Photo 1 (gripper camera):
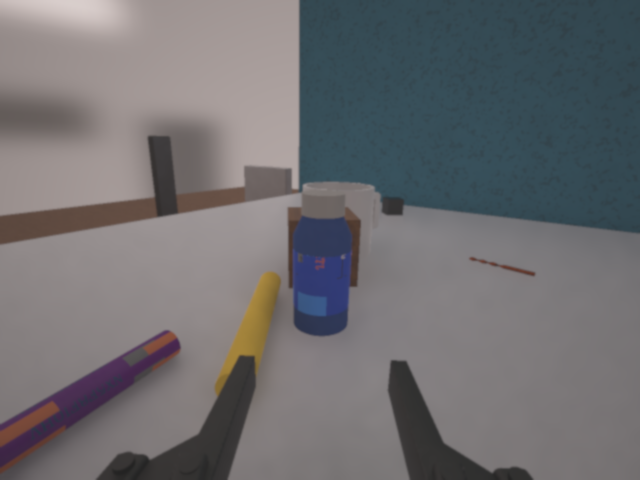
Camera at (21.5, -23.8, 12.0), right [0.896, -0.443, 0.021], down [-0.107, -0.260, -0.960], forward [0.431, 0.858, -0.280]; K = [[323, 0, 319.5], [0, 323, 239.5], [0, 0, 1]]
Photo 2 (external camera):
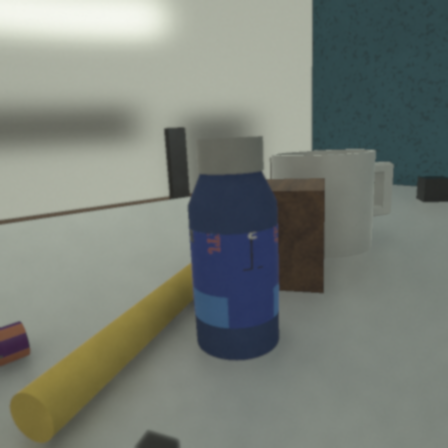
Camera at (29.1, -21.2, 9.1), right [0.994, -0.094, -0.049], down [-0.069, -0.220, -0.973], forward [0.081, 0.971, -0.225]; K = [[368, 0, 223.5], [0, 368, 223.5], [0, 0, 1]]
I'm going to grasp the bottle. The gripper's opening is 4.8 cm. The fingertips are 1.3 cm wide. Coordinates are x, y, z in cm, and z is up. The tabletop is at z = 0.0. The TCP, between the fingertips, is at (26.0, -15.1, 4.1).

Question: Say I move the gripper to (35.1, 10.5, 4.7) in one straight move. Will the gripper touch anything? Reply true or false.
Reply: true

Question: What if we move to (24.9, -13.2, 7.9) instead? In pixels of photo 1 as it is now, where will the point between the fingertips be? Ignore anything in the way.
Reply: (273, 263)

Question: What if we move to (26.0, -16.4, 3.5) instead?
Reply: (338, 412)

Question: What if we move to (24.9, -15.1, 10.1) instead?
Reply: (292, 211)

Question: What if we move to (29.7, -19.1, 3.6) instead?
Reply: (485, 432)

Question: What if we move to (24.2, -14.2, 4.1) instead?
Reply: (263, 371)

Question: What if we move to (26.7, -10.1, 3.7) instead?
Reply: (288, 316)

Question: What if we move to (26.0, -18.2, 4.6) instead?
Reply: (372, 428)

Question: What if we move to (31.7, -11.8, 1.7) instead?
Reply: (386, 344)
